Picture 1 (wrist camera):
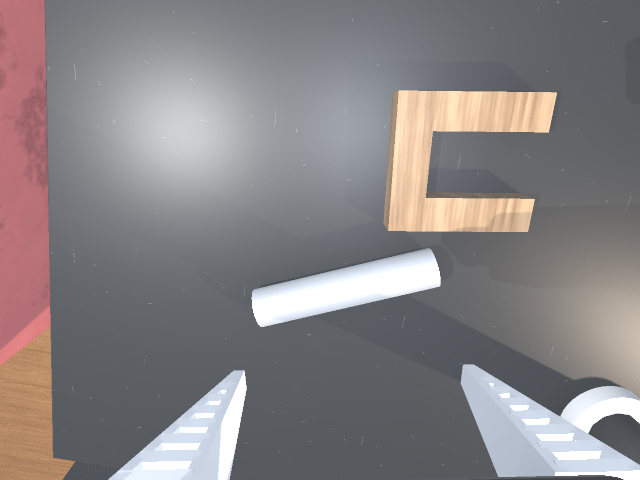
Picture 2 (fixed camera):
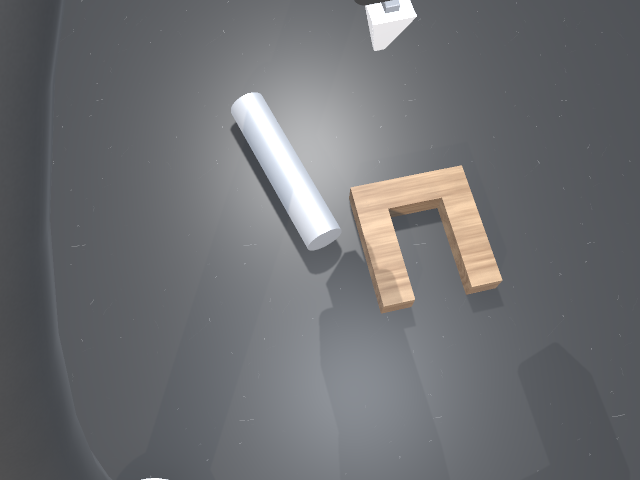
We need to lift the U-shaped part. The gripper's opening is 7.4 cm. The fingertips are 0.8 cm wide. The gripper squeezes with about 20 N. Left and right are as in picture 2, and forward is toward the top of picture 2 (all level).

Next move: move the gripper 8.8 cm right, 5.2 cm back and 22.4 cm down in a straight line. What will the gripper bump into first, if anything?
The U-shaped part
